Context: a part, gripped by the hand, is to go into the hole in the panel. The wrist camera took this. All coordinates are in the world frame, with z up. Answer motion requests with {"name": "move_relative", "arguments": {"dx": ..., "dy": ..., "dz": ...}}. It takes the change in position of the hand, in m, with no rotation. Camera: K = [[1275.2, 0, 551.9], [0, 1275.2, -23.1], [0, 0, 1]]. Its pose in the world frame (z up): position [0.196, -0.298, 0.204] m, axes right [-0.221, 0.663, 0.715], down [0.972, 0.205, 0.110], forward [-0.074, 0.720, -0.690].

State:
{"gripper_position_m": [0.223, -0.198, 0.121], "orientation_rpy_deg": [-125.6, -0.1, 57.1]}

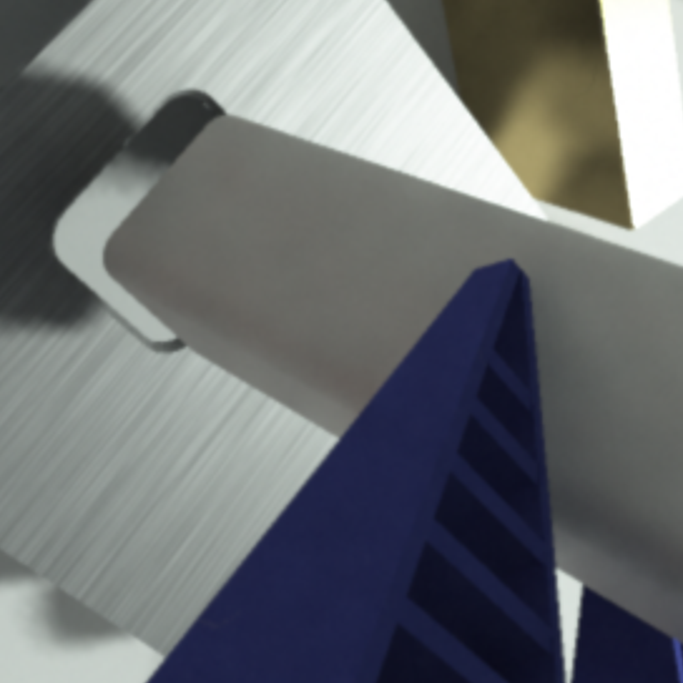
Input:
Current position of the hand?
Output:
[0.223, -0.198, 0.121]
